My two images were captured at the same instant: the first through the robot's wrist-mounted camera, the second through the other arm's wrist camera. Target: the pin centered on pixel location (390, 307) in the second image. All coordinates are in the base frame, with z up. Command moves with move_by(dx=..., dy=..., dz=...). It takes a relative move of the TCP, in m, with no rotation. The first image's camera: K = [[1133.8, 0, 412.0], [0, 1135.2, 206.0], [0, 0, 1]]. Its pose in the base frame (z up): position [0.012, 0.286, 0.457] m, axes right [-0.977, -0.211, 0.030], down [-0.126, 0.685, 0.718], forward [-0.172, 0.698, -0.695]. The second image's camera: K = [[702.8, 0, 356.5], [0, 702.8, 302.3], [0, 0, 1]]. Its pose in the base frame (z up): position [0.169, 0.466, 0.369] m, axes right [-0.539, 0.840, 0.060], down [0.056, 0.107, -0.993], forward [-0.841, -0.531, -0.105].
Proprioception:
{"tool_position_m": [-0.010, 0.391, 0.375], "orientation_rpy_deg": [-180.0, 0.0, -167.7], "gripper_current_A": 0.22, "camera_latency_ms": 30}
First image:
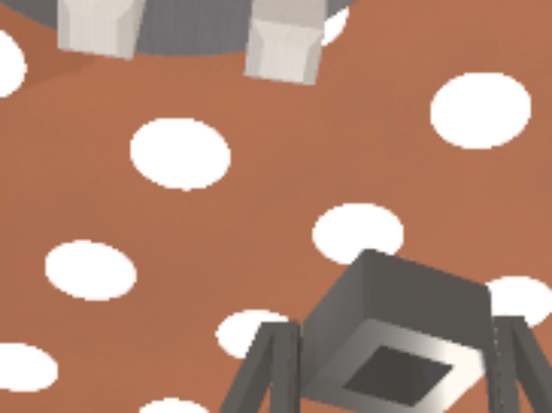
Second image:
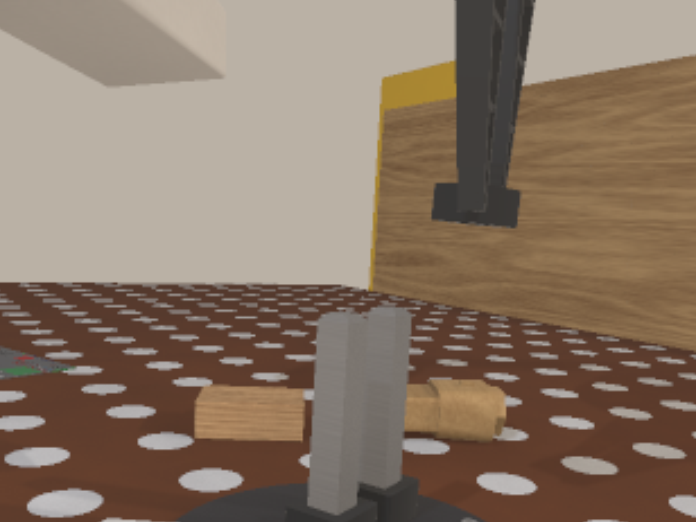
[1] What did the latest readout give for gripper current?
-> 0.22 A

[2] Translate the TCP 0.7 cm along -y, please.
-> move_by(dx=0.000, dy=-0.007, dz=0.000)
